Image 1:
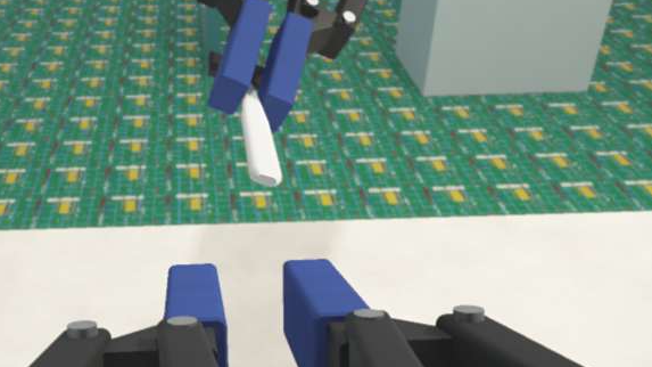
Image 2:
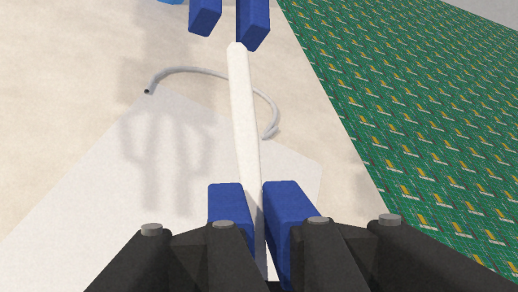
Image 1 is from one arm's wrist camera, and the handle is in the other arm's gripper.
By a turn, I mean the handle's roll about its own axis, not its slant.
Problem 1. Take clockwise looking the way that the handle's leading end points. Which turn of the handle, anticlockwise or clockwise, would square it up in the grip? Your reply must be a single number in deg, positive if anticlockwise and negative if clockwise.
+6
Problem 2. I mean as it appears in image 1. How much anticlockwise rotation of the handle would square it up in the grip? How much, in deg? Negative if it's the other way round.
-6
